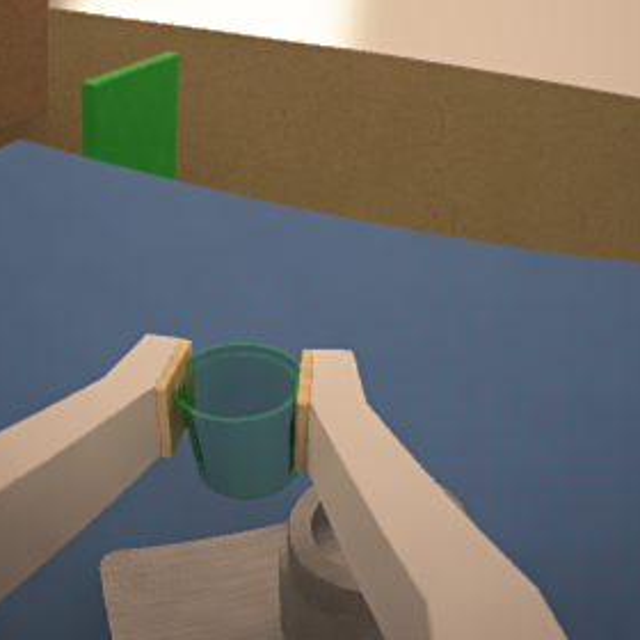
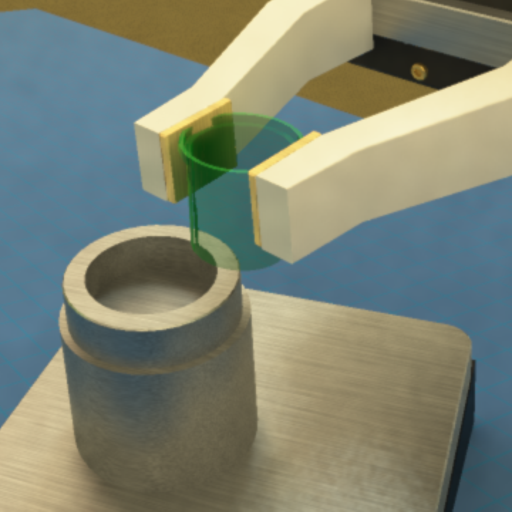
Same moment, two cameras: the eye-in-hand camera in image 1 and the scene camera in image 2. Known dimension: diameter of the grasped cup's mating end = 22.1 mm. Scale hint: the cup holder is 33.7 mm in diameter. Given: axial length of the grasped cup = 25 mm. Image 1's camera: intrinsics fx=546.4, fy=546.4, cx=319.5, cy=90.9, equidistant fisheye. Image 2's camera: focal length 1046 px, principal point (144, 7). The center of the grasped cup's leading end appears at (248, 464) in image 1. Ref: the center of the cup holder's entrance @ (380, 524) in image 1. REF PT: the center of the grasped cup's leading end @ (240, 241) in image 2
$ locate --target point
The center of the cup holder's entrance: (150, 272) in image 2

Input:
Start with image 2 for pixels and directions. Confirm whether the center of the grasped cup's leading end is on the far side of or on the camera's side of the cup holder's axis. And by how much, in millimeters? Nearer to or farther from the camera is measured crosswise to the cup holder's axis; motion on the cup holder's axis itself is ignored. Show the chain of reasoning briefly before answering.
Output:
Image 2: leading end at (240, 241), cup holder at (150, 272)
Image 1: leading end at (248, 464), cup holder at (380, 524)
Let g be the gap along the axis, d the offset away from image 2's camera, and s the offset to the right in image 2
s ≈ 21.7 mm
In image 2 it looks 4.7 mm out along the axis: 0.83 g + 0.56 d - 0.03 s = 4.7
In image 1 it looks -30.4 mm across the axis (right is positive): 0.85 d - 0.53 s = -30.4
Solving: g = 21.4 mm, d = -22.2 mm
So: Camera's side, 22.2 mm

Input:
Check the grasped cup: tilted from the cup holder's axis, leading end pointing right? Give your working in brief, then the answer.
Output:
Leading end at (240, 241)
20 mm back along its center line: (241, 163)
If it were straight, that would be at (234, 162)
The difference has a component of 6.4 px right
At about 4.61 px/mm, that's 6.4 / 4.61 = 1.4 mm
Its back end leans asin(1.4 / 20) = 4° that way, so its leading end points left
So: No
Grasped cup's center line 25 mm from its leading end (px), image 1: (237, 379)
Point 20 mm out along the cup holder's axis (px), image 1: (388, 470)
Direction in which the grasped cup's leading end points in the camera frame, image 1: [0.02, 0.99, 0.12]
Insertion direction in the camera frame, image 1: [-0.03, 1.00, 0.07]
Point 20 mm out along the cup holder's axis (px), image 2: (143, 203)
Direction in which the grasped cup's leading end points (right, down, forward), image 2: [0.02, 0.93, 0.36]
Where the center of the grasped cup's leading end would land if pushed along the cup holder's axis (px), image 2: (245, 321)
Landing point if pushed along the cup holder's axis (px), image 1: (251, 524)
